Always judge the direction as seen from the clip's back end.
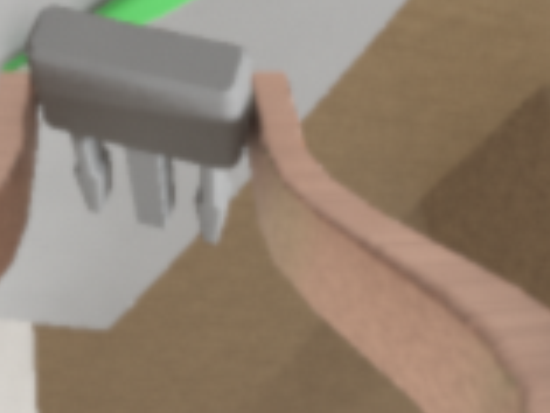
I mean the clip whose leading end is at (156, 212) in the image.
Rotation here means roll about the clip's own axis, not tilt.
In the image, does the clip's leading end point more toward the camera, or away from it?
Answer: away
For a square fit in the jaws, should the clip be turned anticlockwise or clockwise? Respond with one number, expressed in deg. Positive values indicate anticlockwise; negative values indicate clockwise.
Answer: 18
